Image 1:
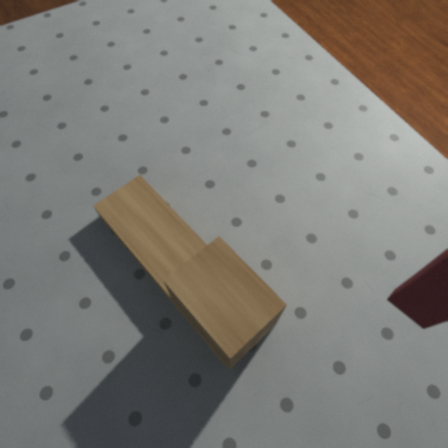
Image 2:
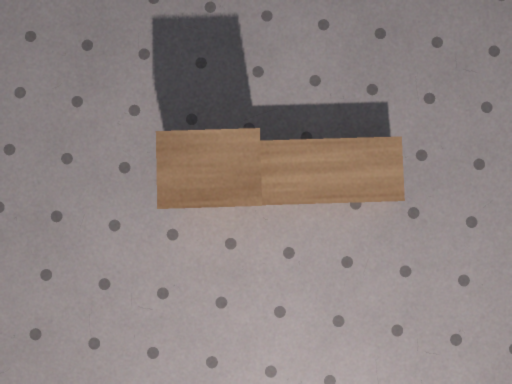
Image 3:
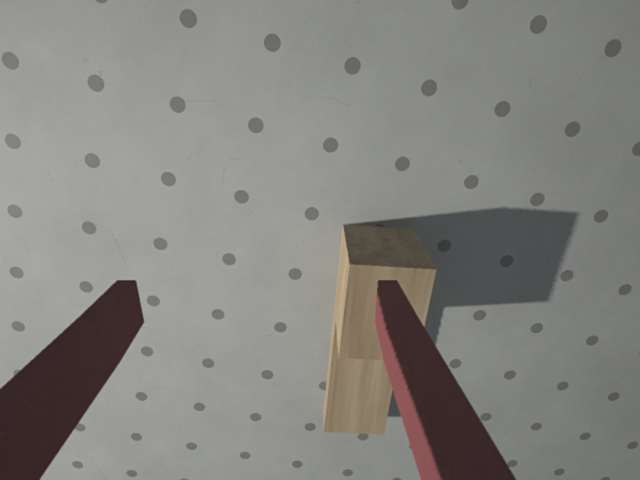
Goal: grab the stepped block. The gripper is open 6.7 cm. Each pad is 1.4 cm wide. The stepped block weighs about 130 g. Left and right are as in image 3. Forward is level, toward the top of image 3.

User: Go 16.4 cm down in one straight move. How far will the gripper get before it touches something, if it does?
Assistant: About 14.5 cm
